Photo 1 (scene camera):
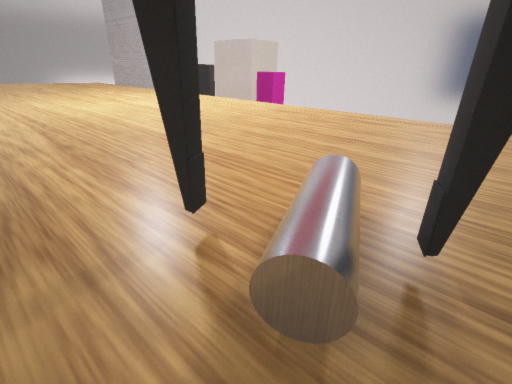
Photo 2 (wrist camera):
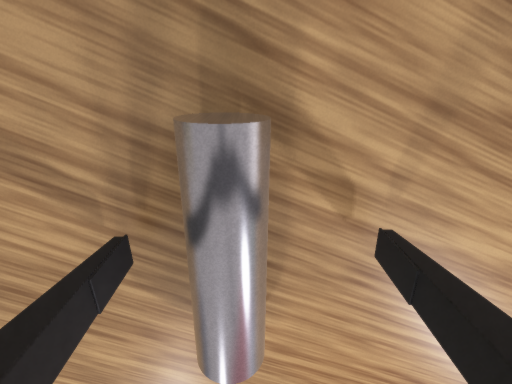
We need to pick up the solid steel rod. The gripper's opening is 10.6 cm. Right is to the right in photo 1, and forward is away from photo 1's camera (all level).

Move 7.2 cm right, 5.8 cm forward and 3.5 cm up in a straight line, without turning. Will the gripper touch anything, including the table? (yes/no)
no
